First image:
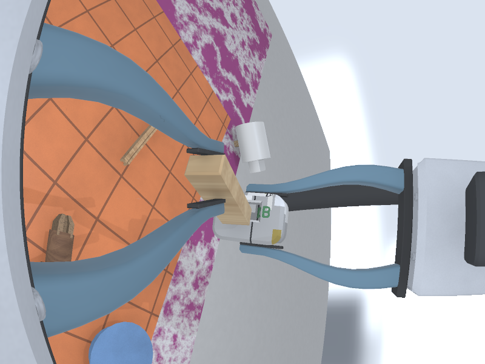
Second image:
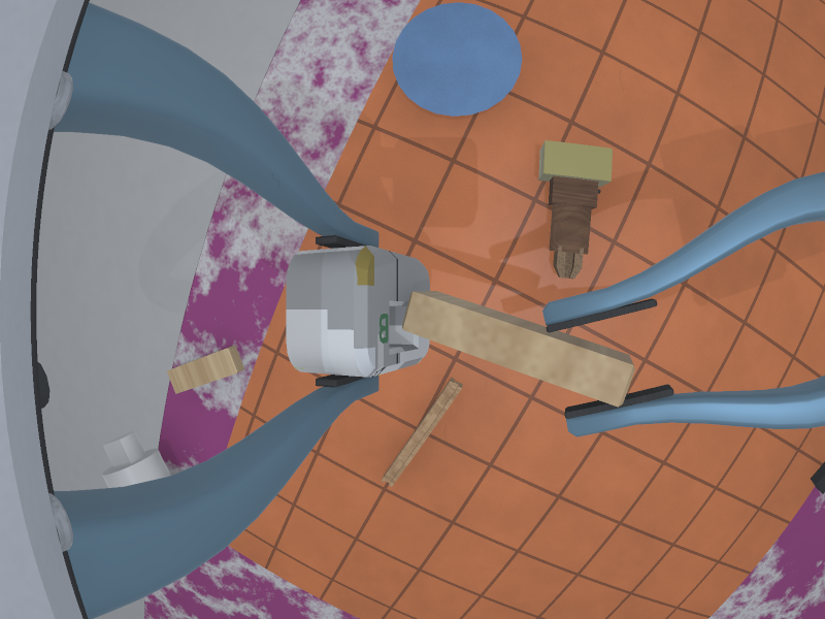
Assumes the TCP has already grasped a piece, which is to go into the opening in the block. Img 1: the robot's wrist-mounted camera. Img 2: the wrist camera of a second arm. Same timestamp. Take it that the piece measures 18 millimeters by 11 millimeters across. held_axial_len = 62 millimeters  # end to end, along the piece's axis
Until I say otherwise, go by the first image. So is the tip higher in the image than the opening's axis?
no
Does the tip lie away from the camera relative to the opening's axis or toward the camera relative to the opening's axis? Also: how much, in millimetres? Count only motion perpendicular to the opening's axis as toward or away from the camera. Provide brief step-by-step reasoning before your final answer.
The first image: tip at (237, 217), opening at (245, 210)
The second image: tip at (417, 308), opening at (405, 326)
Let g be the gap along the axis, d the offset away from the first image's camera, and s the offset downward in the first image
s ≈ 6.0 mm
In the first image it looks 3.0 mm out along the axis: 0.3 g + 0.95 d - 0.05 s = 3.0
In the second image it looks 3.6 mm out along the axis: 0.92 g + 0.38 d + 0.08 s = 3.6
Solving: g = 2.2 mm, d = 2.8 mm
=> away, 2.8 mm
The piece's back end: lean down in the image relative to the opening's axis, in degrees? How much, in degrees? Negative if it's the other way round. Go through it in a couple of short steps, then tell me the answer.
Tip at (237, 217)
50 mm back along its center line: (212, 177)
If it were straight, that would be at (204, 207)
The difference has a component of 30.9 px up in the image
At about 2.08 px/mm, that's 30.9 / 2.08 = 14.9 mm
Its back end leans asin(14.9 / 50) = 17° that way, so its tip points down in the image
=> -17
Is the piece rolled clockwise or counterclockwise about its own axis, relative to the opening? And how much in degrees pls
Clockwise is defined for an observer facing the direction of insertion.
counterclockwise, 3°
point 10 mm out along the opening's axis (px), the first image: (240, 208)
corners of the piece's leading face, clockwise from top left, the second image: (410, 293), (432, 293), (424, 321), (402, 325)
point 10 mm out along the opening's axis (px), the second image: (438, 327)
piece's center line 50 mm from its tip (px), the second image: (585, 365)
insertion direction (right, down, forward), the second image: [-0.92, 0.00, 0.38]
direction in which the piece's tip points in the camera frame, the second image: [-0.88, -0.30, 0.38]
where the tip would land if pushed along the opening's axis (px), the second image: (410, 308)
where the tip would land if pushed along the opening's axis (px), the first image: (238, 217)
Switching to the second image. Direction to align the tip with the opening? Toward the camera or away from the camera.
toward
